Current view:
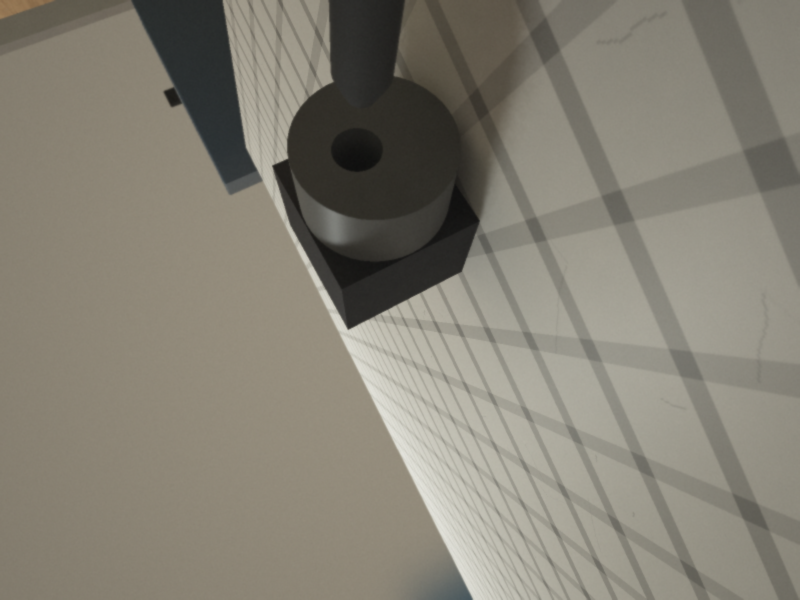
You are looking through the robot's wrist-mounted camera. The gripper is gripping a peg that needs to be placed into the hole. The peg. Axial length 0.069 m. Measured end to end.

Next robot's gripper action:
Tilt the peg's back end 3 deg left and 7 deg away from the camera, pivoting on its tip. Shift the peg 1.8 mm left and 2.6 mm away from the camera. Then guide it straight in.
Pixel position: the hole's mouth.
(357, 149)
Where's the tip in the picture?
(360, 93)
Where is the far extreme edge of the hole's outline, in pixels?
(356, 128)
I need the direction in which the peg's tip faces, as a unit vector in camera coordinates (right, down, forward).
[-0.10, 0.23, 0.97]
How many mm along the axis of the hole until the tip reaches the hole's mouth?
27.2 mm
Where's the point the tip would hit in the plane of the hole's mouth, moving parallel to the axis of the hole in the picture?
(363, 156)
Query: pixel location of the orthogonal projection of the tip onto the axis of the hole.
(353, 85)
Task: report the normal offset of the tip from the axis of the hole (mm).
3.2 mm
